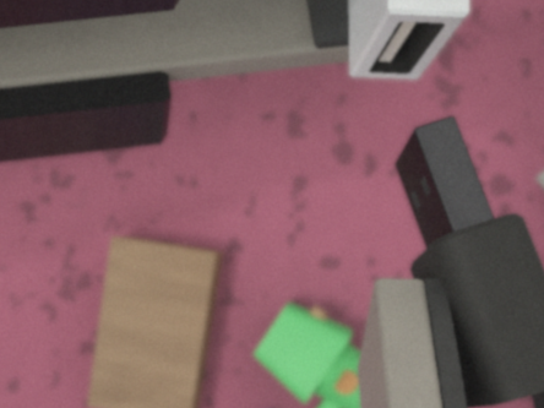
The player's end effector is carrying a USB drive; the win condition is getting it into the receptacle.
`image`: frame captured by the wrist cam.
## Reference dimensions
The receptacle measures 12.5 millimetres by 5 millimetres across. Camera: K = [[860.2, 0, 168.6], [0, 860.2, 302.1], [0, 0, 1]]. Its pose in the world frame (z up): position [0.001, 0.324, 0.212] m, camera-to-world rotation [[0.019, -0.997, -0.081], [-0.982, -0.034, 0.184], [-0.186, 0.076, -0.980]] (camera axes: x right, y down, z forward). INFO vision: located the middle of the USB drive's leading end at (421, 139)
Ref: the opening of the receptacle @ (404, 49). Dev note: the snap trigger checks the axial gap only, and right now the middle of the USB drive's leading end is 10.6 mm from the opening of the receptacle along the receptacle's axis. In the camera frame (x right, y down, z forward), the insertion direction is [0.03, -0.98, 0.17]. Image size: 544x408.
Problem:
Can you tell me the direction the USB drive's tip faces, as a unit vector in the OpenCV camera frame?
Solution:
[-0.30, -0.94, 0.17]

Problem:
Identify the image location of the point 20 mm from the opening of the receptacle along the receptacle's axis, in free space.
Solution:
(408, 221)

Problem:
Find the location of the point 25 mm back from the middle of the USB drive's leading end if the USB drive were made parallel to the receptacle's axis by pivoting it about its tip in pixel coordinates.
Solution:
(427, 364)

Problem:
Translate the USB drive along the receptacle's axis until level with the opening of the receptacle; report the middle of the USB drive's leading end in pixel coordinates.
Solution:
(419, 50)

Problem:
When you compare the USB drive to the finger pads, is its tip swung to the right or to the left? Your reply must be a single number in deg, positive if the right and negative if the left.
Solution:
-20

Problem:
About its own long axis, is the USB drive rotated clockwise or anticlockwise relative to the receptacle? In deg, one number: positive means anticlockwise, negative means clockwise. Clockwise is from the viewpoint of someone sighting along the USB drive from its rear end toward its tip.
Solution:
7

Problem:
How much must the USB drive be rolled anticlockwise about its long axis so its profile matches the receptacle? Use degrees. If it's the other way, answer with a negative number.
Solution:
-7

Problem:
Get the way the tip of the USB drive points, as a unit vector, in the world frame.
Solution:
[0.92, 0.36, -0.18]

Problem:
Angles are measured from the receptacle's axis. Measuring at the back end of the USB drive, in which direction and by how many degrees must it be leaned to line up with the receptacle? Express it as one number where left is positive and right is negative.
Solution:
+18°

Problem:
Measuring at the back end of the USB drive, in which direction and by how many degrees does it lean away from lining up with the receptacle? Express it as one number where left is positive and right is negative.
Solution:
-18°

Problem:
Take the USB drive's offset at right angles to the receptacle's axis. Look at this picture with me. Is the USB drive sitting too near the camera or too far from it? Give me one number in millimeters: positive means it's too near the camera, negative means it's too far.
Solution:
-0.6 mm

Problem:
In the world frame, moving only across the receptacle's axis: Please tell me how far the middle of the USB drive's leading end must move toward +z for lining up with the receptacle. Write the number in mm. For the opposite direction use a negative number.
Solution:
0.5

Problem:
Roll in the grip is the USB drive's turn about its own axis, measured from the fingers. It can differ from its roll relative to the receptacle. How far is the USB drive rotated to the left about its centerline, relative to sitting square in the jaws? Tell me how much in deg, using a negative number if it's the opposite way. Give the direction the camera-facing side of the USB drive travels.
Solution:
0

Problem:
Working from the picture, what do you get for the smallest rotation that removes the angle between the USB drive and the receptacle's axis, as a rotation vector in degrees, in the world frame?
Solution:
[-5, 3, -18]

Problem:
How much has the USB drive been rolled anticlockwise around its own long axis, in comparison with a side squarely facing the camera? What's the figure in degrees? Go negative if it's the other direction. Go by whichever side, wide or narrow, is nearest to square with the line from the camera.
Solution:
-17

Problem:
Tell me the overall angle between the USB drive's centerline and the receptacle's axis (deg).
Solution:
19°
